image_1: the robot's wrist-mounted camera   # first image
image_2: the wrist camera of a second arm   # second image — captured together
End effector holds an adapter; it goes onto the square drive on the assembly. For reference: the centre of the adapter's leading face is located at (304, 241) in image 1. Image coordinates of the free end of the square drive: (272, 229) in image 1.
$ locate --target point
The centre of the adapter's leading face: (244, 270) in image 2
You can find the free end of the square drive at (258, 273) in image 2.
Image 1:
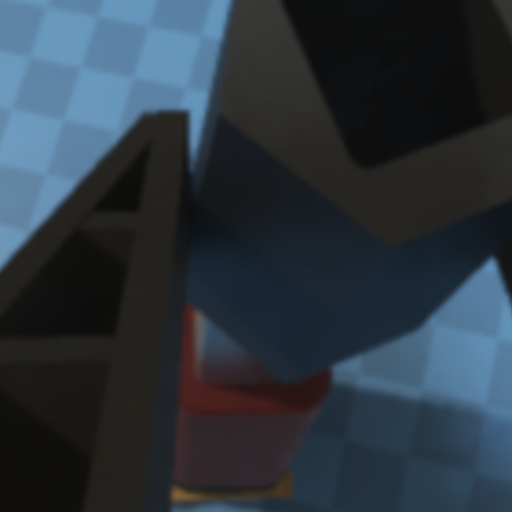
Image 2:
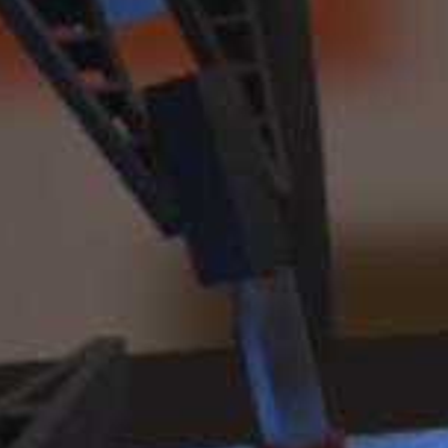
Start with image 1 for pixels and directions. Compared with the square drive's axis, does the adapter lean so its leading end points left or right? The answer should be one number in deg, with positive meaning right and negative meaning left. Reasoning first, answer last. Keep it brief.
Leading end at (304, 241)
30 mm back along its center line: (356, 141)
If it were straight, that would be at (337, 134)
The difference has a component of 20.8 px right
At about 13.4 px/mm, that's 20.8 / 13.4 = 1.6 mm
Its rear end leans asin(1.6 / 30) = 3° that way, so its leading end points left
So: -3

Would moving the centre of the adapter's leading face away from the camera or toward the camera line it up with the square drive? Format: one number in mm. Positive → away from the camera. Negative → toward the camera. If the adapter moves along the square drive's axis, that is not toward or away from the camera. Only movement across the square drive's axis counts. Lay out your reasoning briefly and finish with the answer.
Image 1: leading end at (304, 241), square drive at (272, 229)
Image 2: leading end at (244, 270), square drive at (258, 273)
Let g be the gap along the axis, d the offset away from image 1's camera, and s the offset to the right in image 1
s ≈ 3.2 mm
In image 1 it looks -0.3 mm out along the axis: 0.27 g + 0.96 d - 0.04 s = -0.3
In image 2 it looks 1.7 mm out along the axis: 0.98 g - 0.17 d - 0.01 s = 1.7
Solving: g = 1.7 mm, d = -0.6 mm
So: 0.6

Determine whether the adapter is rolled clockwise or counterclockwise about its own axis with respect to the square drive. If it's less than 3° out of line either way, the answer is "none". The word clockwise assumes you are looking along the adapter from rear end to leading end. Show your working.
Across its leading end, its midline runs from (258, 131) to (353, 358)
Matched to the square drive, that would run from (299, 124) to (309, 367)
So it's rolled about 21° counterclockwise
So: Counterclockwise

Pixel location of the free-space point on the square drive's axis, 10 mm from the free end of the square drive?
(279, 198)

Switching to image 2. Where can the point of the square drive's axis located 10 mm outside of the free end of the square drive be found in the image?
(249, 235)

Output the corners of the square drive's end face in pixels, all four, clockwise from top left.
(225, 279), (271, 264), (291, 268), (243, 283)

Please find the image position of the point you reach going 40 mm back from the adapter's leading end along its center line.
(198, 115)

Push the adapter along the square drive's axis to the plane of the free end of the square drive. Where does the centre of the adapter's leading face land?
(245, 276)

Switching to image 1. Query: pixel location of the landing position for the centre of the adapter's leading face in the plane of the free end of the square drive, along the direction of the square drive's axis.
(302, 245)
